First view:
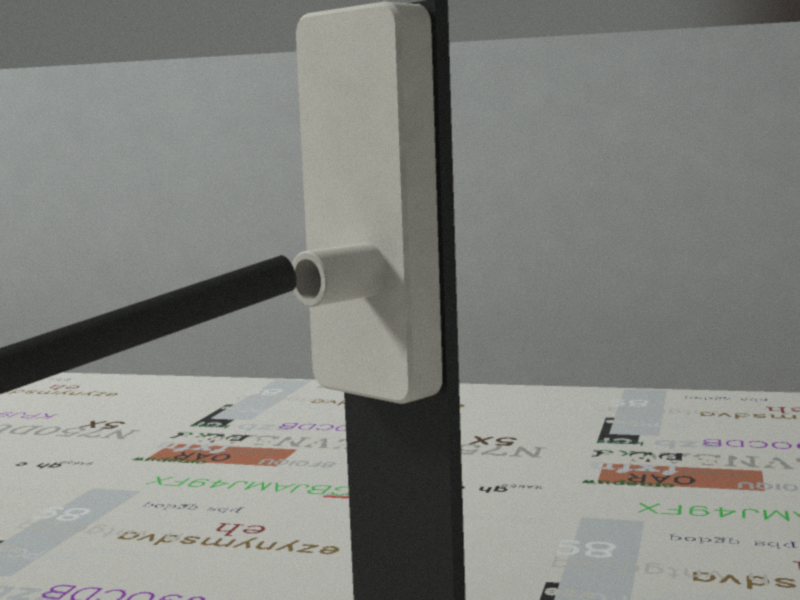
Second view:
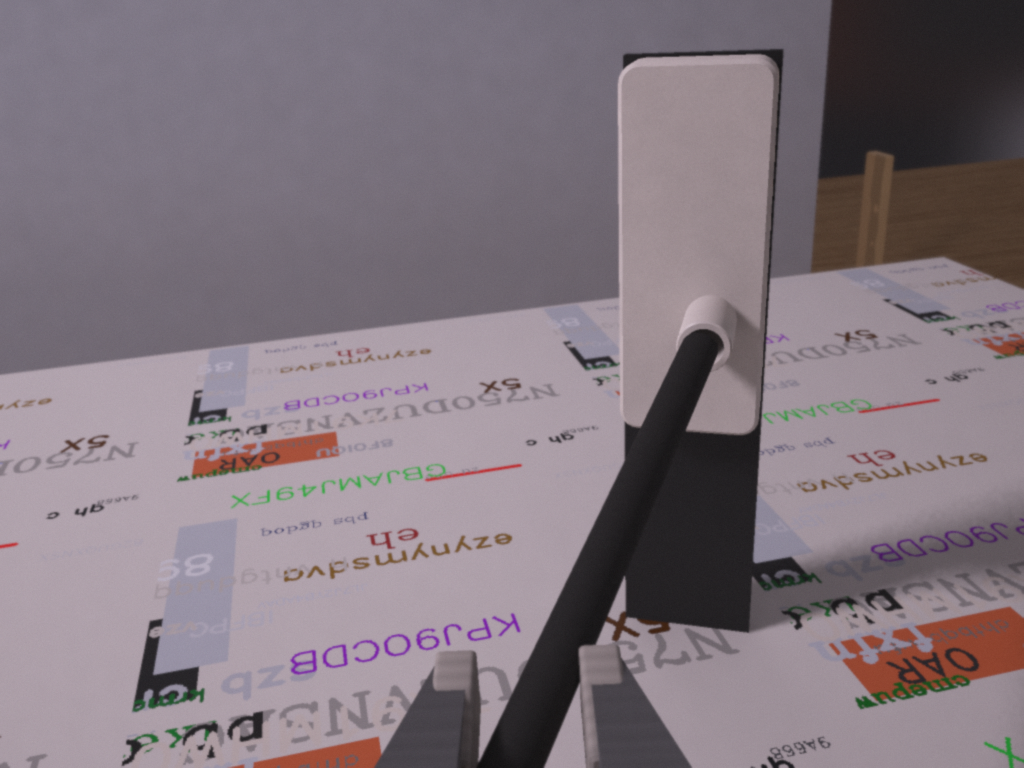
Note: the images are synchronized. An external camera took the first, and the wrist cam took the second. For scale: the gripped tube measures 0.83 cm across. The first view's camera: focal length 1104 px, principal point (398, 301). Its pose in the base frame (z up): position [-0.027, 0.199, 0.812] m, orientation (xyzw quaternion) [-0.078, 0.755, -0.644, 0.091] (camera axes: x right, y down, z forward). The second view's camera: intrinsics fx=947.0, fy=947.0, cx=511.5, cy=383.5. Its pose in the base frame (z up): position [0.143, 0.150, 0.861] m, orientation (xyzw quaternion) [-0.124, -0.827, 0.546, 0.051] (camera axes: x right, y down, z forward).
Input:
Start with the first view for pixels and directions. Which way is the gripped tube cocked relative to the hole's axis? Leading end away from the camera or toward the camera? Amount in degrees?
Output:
10° toward
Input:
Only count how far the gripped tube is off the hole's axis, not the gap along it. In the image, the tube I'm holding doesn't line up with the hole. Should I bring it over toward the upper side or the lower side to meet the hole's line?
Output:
lower
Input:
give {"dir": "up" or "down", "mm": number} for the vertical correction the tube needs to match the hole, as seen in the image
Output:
{"dir": "down", "mm": 2.1}
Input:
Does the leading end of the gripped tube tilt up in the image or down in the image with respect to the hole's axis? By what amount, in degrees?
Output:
9° up
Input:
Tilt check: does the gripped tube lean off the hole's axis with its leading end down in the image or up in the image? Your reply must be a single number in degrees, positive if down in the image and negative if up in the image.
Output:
-9
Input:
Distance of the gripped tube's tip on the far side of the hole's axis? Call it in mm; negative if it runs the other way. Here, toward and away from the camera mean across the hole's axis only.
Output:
0.1
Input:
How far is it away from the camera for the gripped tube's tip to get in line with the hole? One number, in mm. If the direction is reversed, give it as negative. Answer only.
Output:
-0.1
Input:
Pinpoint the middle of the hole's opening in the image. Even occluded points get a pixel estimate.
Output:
(307, 279)
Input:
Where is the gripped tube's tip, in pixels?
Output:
(285, 273)
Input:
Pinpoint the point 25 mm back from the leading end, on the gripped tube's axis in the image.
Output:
(186, 307)
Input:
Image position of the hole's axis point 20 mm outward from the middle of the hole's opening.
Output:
(235, 290)
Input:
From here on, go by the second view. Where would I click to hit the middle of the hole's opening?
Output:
(703, 347)
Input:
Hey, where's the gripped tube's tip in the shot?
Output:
(699, 348)
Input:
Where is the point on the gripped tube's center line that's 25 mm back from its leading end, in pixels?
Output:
(670, 412)
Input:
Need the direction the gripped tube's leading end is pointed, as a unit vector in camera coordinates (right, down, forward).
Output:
[0.38, -0.54, 0.75]
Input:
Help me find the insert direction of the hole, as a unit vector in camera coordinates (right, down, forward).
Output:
[0.27, -0.40, 0.88]
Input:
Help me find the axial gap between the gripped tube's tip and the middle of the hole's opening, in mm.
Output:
5.8
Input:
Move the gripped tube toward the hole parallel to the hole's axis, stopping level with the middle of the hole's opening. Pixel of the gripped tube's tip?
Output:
(702, 339)
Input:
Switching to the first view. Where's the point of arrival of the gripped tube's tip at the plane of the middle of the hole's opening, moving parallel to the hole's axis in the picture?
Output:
(305, 270)
